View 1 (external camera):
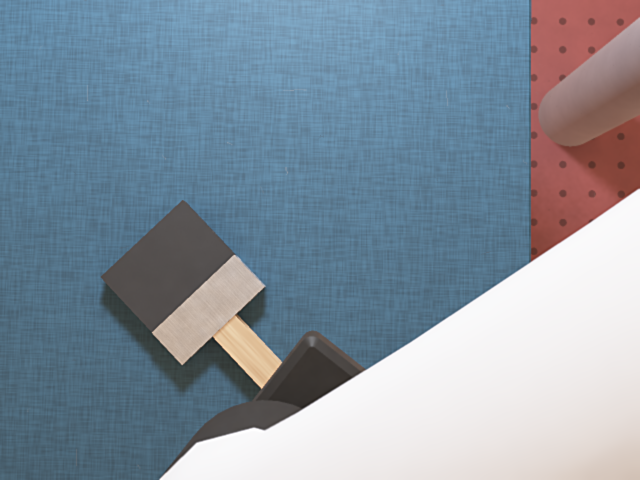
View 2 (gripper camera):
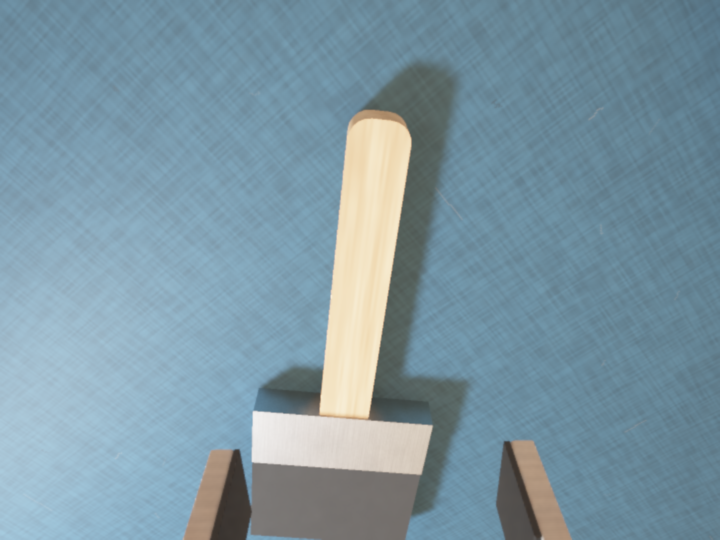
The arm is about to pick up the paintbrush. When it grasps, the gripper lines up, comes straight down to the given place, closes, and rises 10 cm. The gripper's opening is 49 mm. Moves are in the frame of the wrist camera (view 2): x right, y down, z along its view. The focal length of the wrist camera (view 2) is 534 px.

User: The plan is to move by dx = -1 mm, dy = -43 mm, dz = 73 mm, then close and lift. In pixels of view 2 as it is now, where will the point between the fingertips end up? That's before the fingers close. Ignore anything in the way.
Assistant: (364, 261)

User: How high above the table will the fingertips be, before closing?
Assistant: 4 mm

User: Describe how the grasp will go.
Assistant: It's held firmly, and lifts cleanly.

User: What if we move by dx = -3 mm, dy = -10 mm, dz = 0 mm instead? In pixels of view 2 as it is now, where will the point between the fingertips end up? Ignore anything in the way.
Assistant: (355, 425)

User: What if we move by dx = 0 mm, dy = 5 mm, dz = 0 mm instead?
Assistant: (372, 500)

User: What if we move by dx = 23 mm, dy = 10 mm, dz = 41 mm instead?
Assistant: (454, 456)

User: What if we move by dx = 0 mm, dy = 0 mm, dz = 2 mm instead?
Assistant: (372, 473)

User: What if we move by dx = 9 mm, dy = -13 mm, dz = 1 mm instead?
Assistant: (418, 407)

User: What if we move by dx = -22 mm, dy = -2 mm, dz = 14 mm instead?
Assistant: (272, 446)
